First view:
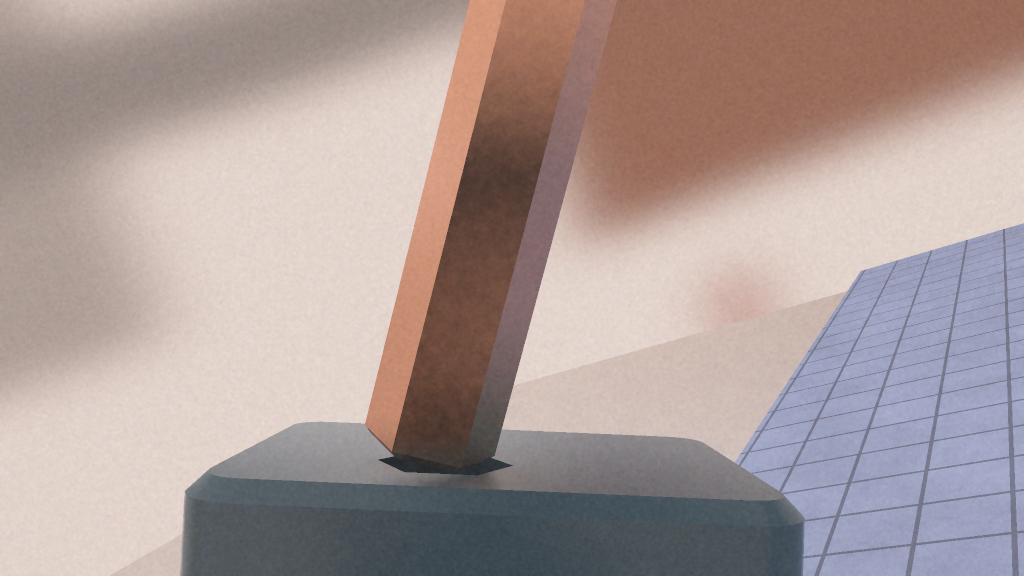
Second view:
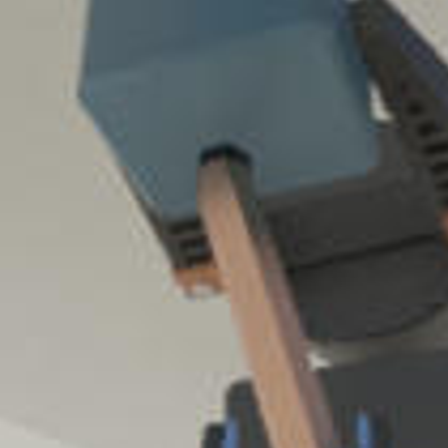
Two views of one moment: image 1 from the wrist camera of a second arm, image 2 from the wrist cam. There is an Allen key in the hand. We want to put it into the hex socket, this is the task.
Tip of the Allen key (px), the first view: [428, 447]
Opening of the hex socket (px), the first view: [445, 462]
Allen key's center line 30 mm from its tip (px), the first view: [534, 37]
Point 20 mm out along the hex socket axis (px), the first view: [458, 192]
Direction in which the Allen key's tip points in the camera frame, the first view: [-0.25, 0.96, 0.12]
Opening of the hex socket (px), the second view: [225, 165]
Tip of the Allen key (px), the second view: [220, 175]
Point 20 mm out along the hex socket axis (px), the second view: [224, 261]
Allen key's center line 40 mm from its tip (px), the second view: [286, 384]
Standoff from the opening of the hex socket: 1.2 mm
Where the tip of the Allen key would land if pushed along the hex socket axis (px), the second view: [220, 170]
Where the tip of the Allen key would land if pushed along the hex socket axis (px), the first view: [427, 463]
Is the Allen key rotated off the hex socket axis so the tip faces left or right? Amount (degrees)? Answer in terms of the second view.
Left, 15 degrees
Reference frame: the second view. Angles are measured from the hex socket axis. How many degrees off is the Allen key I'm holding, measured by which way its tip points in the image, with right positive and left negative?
-15°
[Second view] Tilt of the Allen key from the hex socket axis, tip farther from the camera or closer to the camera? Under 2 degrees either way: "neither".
Closer
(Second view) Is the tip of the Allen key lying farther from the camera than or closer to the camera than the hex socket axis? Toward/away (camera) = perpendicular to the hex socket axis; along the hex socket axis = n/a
Farther
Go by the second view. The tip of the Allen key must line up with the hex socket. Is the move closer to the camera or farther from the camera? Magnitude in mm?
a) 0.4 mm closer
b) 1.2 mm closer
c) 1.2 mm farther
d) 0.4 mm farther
b
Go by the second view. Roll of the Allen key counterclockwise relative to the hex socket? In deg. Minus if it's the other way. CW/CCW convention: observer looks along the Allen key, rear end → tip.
3
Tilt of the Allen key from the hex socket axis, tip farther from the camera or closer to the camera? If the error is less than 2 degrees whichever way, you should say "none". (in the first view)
Farther
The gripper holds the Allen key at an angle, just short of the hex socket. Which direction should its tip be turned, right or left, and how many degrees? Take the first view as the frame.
Right, 11 degrees
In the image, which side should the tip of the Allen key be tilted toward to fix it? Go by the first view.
Right
